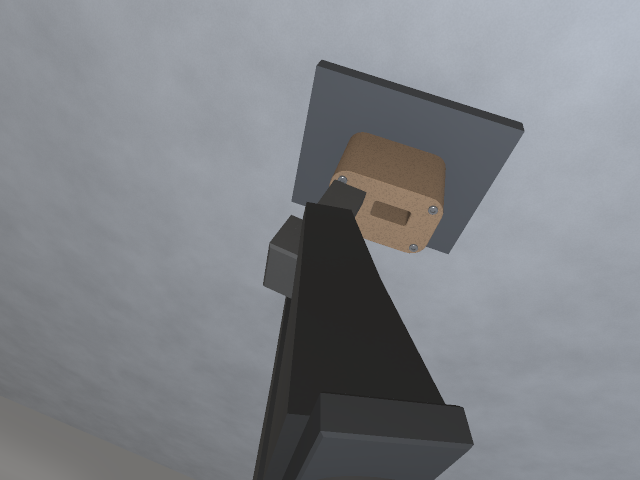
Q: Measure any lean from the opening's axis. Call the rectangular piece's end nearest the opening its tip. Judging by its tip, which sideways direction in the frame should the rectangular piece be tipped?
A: Left
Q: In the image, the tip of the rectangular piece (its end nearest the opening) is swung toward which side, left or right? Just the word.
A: right
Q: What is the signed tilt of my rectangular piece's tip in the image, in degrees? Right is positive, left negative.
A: 6°
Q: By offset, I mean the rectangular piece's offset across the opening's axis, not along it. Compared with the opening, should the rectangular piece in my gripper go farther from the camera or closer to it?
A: It should go farther from the camera.
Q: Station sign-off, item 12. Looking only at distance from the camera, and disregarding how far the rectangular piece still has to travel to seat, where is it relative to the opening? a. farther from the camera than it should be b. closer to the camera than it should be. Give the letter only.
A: b
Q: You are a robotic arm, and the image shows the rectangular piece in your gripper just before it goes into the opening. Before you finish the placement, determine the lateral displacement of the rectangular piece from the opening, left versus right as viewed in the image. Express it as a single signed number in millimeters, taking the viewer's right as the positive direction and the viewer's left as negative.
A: -21.8 mm
